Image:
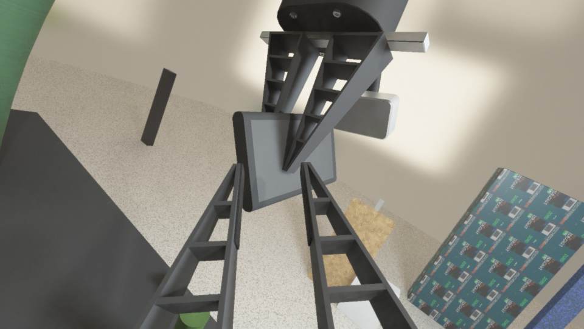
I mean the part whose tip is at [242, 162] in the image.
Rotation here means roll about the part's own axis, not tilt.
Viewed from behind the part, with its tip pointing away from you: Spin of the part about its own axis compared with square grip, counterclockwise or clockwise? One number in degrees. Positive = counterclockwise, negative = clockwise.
-19
